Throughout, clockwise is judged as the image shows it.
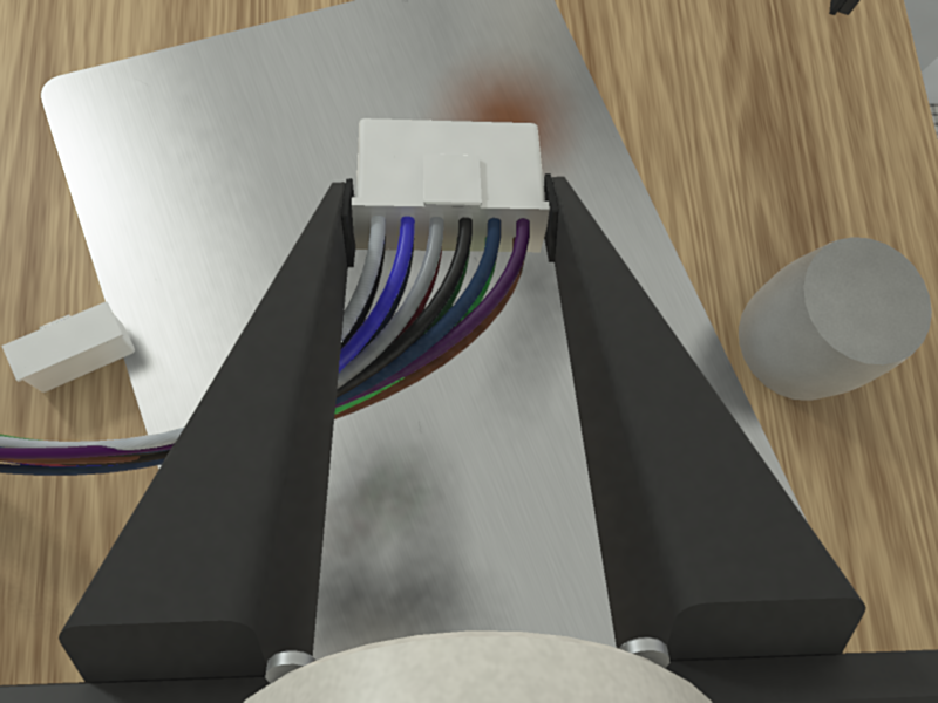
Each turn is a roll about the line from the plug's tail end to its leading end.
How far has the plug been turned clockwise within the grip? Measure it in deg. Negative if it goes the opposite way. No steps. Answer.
4

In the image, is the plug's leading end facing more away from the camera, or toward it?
Away
